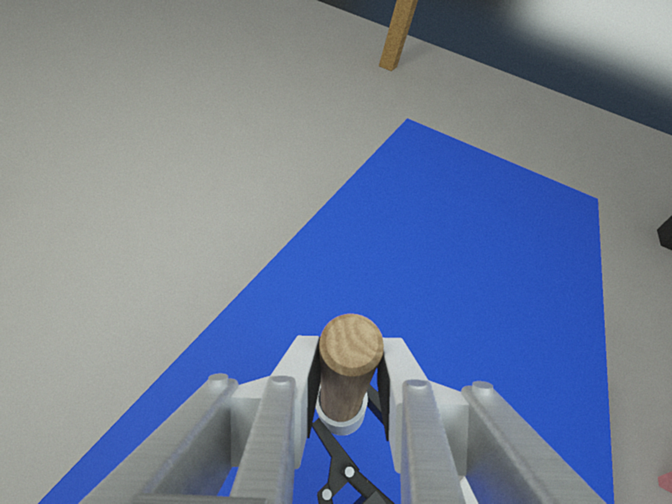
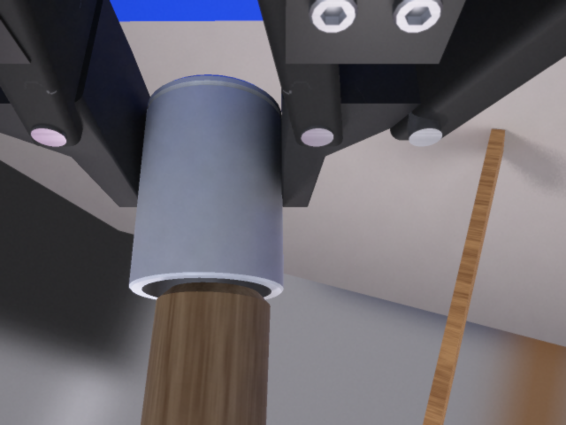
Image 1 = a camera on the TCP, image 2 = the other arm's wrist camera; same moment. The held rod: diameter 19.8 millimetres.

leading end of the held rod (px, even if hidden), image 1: x=340, y=401
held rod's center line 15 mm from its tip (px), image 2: x=207, y=382
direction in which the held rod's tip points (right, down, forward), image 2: [0.03, -0.92, 0.38]
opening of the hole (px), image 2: x=207, y=291
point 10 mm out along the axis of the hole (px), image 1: x=340, y=393
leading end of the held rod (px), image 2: x=214, y=293

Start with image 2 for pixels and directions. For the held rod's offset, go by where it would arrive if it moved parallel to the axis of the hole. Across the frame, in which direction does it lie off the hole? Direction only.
right

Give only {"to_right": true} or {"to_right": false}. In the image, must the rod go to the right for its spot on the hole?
{"to_right": false}

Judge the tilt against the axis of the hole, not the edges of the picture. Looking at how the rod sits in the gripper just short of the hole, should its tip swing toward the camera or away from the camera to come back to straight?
Its tip should swing 2° toward the camera.

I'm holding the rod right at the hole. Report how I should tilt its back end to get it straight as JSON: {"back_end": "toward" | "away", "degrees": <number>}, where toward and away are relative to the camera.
{"back_end": "away", "degrees": 2}

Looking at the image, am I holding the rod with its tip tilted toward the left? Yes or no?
No
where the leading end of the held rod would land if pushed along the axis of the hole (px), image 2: x=215, y=290
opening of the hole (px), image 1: x=340, y=397
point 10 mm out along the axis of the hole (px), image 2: x=205, y=349
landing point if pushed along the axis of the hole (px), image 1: x=340, y=402
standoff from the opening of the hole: 0.5 mm
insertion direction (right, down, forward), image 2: [-0.01, -0.94, 0.35]
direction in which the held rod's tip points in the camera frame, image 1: [-0.02, 0.51, 0.86]

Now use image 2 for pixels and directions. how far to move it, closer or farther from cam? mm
farther, 1.7 mm

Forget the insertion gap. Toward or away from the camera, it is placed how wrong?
Too much toward the camera

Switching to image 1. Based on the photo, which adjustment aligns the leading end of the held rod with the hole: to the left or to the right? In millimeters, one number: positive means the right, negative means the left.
+0.1

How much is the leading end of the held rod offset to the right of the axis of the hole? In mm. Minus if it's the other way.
-0.1
